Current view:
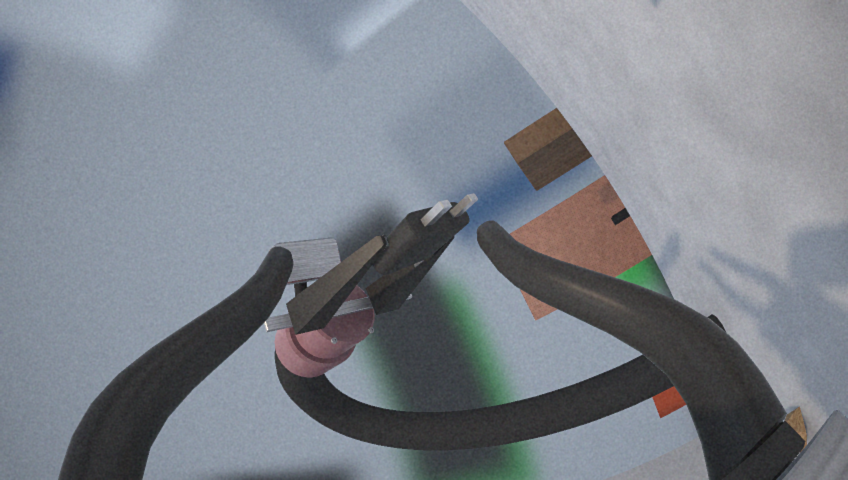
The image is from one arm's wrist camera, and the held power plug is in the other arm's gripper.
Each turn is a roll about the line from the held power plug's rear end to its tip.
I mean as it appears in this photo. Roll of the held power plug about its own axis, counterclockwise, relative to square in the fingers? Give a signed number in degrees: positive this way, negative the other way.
9
